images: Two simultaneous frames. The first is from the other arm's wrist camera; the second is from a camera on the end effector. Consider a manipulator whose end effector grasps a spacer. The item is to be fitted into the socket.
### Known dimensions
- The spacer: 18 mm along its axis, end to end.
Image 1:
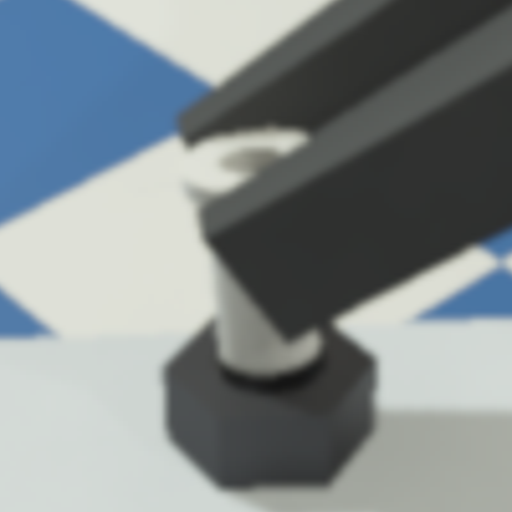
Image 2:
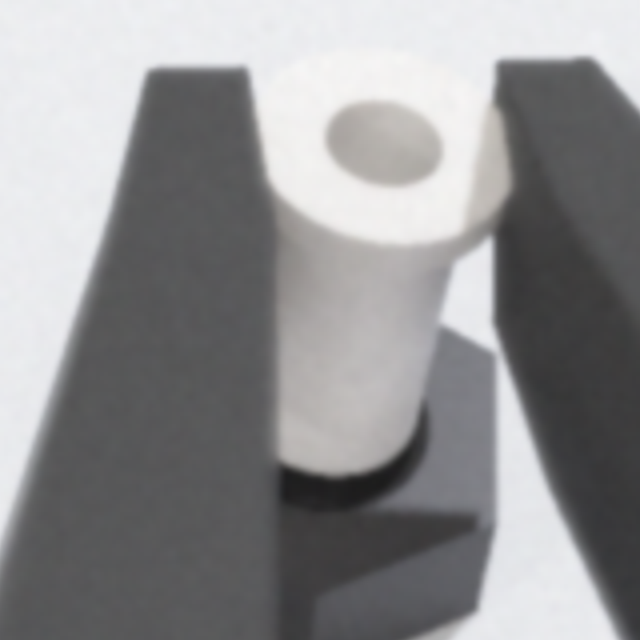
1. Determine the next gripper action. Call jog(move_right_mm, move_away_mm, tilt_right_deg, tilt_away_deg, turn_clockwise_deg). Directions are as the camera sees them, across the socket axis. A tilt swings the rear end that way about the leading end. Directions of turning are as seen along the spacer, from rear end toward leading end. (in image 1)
jog(0.0, 0.1, 5, -3, 0)
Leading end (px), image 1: [269, 346]
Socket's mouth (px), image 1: [269, 362]
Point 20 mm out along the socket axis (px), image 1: [269, 161]
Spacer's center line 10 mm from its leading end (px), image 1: [259, 247]
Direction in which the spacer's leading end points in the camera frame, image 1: [0.15, 0.79, 0.60]
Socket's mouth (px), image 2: [324, 421]
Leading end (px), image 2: [325, 400]
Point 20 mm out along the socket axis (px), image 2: [363, 164]
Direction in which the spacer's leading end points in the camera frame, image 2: [-0.11, 0.75, 0.65]
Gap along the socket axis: 1.7 mm
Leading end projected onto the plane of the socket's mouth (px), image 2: [322, 420]
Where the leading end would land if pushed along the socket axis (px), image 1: [269, 362]
